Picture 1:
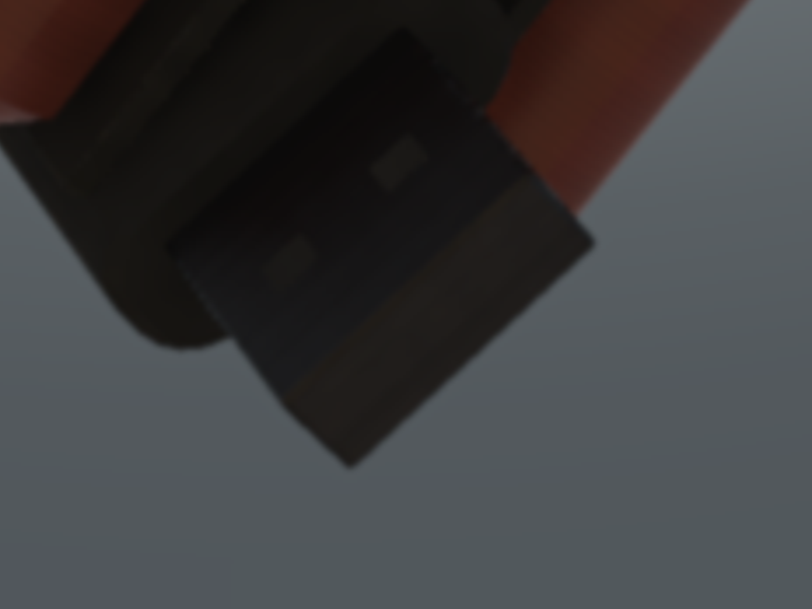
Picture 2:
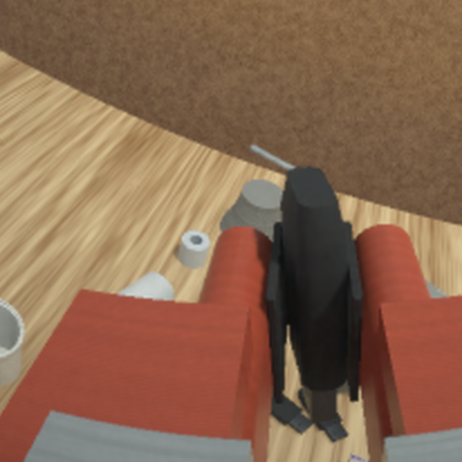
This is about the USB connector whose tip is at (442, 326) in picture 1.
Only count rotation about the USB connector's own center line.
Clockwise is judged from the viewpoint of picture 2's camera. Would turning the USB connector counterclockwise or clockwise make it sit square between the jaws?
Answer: clockwise

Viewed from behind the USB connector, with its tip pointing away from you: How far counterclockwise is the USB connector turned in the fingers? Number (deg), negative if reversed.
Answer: 11

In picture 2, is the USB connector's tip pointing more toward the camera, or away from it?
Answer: away
